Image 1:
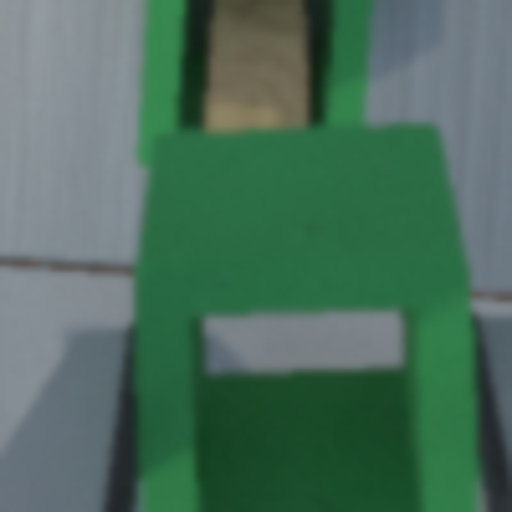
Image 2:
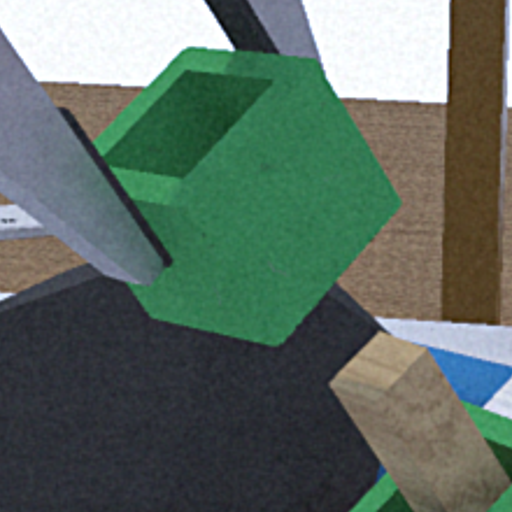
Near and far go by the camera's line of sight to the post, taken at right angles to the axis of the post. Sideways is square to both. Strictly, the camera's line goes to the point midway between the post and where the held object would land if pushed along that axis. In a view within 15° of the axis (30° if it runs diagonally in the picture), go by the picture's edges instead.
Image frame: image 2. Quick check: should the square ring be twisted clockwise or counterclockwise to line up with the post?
clockwise
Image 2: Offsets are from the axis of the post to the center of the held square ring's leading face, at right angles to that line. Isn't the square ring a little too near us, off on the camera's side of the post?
Yes
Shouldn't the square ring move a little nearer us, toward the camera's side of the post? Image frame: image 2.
No
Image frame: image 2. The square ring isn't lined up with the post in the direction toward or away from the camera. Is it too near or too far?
Too near
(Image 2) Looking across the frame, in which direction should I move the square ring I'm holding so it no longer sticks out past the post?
To the right.
